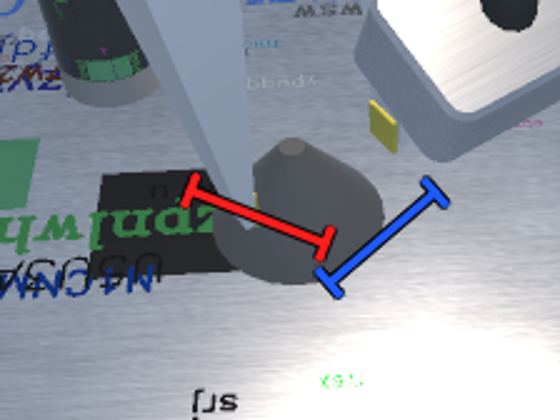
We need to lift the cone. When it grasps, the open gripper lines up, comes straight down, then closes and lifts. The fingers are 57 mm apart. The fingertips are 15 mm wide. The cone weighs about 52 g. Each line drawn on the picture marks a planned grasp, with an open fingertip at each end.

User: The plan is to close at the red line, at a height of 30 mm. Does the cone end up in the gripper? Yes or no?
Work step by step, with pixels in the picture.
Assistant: Open fingertips: (190, 190) and (325, 243)
Way in: clear.
Between the pads: nothing. They close 8 mm to the side of it.
Answer: No
